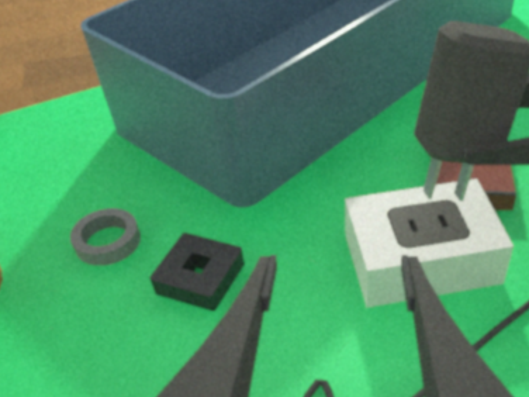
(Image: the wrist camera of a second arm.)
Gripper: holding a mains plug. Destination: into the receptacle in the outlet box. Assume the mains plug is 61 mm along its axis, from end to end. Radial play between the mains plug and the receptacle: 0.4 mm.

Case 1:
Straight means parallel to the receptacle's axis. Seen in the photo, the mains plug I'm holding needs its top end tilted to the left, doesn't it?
Yes
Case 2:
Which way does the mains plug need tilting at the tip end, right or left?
Right
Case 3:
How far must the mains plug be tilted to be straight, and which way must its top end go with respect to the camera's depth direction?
17 degrees, top end toward the camera
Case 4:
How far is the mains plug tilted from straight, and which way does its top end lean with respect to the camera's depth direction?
17 degrees, top end away from the camera
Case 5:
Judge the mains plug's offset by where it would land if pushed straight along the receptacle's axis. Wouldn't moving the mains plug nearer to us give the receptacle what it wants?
No
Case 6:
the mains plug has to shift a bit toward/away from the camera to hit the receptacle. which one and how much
away, 7.2 mm
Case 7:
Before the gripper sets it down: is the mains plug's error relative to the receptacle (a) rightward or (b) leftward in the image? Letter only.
a
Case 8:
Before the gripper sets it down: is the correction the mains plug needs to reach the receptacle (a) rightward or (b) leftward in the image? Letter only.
b
